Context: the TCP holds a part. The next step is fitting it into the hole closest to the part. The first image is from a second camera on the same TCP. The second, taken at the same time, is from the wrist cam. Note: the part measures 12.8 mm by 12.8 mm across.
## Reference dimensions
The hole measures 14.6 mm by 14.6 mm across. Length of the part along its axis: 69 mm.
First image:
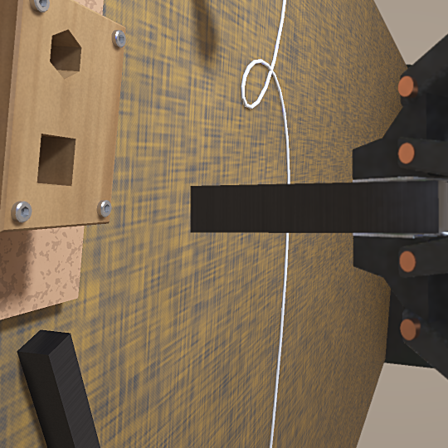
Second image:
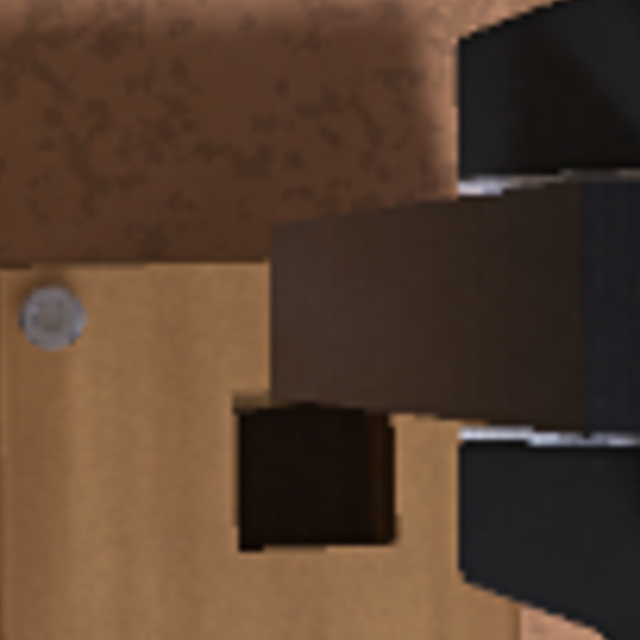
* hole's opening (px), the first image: [57, 160]
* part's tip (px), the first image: [204, 209]
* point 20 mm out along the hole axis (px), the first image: [121, 166]
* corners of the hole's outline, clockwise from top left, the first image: [41, 133], [75, 138], [71, 186], [36, 185]
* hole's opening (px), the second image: [315, 468]
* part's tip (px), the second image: [353, 309]
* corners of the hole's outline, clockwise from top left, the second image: [233, 391], [392, 385], [397, 544], [237, 551]
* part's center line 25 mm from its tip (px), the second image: [448, 308]
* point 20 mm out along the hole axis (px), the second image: [329, 459]
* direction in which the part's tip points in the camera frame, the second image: [-0.36, 0.03, 0.93]
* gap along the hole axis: 46 mm
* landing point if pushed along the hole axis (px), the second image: [317, 357]
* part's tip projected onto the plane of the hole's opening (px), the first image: [53, 195]
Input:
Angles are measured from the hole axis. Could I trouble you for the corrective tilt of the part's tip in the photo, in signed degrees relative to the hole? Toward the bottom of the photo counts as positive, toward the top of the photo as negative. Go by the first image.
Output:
-5°
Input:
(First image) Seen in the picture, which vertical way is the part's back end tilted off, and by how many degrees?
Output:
Up, 5°
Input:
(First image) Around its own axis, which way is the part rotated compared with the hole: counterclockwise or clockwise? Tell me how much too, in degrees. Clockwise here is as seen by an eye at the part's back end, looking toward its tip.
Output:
1° clockwise
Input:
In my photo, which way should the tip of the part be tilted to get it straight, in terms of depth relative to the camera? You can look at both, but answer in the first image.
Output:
Toward the camera
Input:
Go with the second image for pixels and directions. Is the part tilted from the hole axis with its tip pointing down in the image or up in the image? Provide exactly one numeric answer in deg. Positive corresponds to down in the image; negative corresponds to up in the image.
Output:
-5
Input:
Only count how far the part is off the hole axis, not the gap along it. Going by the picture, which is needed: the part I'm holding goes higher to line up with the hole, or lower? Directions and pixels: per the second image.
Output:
lower
